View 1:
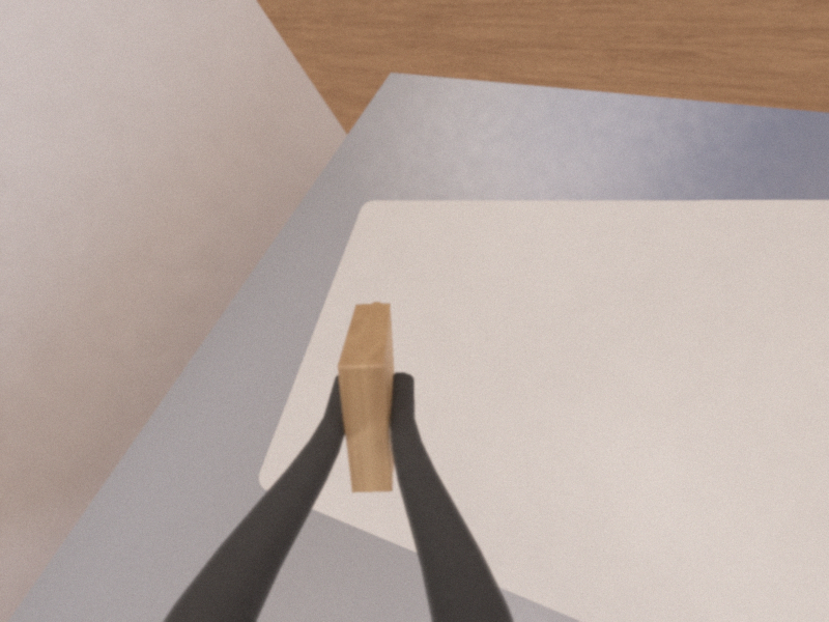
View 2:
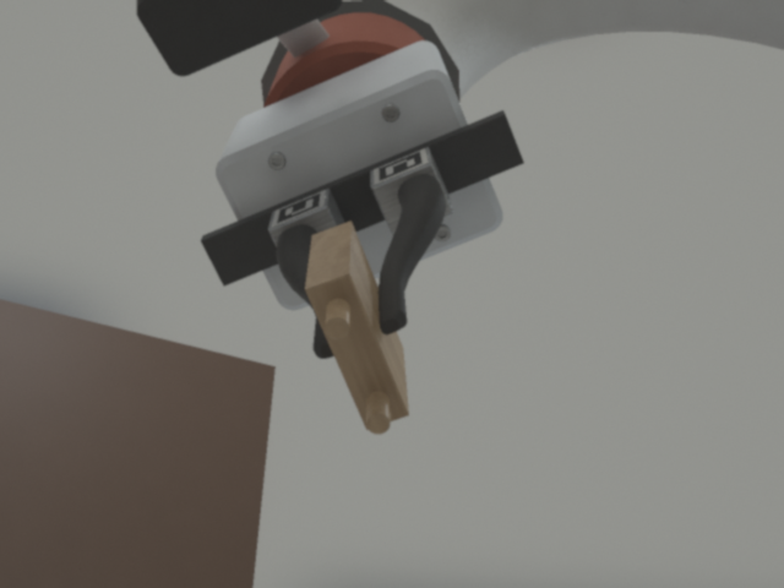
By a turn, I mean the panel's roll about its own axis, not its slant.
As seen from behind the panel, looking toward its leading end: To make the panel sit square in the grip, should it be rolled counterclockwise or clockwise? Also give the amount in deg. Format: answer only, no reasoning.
2° clockwise
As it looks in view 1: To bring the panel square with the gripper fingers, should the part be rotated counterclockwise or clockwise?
clockwise
